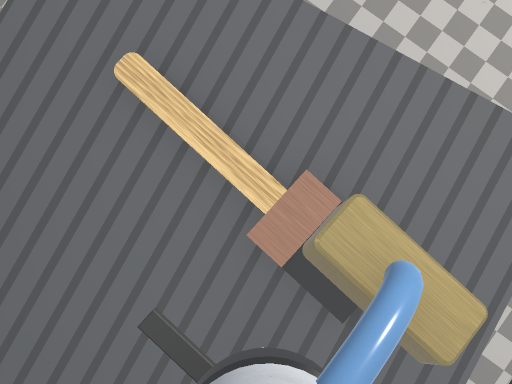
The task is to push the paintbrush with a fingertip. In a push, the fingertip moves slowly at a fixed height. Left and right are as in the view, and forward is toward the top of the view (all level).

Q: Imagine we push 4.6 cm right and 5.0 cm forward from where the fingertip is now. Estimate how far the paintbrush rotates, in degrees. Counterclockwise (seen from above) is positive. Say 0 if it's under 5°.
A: 13
